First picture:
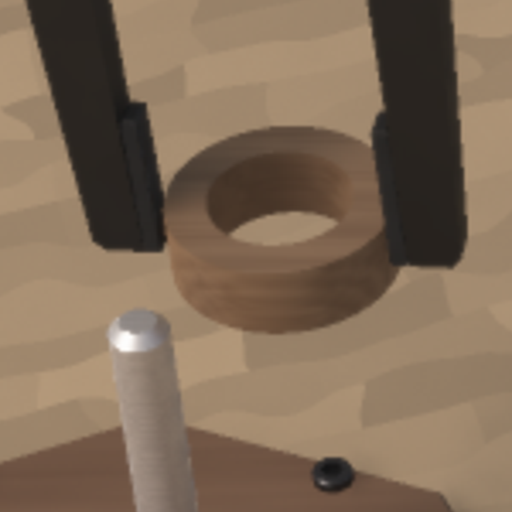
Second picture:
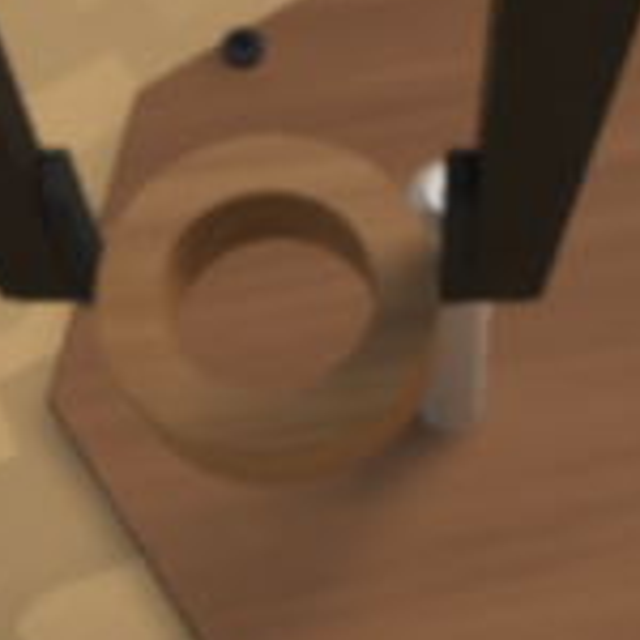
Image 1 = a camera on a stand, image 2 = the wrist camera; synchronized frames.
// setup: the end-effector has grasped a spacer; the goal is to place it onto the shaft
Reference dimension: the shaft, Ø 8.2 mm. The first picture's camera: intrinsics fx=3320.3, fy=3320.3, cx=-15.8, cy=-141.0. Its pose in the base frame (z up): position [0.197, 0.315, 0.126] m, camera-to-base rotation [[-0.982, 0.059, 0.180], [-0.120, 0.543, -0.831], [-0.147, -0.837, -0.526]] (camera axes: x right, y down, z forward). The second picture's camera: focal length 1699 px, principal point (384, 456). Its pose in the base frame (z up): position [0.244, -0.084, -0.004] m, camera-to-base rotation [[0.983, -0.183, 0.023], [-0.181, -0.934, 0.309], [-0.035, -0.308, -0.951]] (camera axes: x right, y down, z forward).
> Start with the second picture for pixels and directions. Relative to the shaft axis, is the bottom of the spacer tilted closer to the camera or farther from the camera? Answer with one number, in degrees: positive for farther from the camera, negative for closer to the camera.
0.0

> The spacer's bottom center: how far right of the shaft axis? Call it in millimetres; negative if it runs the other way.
-17.9

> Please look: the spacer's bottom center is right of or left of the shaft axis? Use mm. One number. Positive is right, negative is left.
-17.9

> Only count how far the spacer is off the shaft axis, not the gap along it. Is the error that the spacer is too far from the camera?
No

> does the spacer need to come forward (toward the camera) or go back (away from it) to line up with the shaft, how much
back, 12.8 mm

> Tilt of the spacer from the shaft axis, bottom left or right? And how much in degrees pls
0.0 degrees
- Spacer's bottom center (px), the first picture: (287, 258)
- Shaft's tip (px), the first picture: (137, 321)
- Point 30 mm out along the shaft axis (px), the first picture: (107, 136)
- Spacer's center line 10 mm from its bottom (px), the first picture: (279, 198)
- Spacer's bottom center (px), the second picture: (277, 332)
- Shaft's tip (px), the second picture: (452, 190)
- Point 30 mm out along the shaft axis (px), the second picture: (453, 17)
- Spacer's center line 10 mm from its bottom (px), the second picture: (267, 289)
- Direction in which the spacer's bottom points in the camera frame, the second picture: [0.04, 0.31, 0.95]
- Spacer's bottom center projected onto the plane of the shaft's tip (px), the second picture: (277, 333)
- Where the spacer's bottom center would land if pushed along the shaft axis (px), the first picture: (287, 259)

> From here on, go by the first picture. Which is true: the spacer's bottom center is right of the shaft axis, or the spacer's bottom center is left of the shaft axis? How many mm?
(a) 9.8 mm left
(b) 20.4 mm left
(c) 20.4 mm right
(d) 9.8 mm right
c

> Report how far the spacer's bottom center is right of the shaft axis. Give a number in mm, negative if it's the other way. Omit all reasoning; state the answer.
20.4
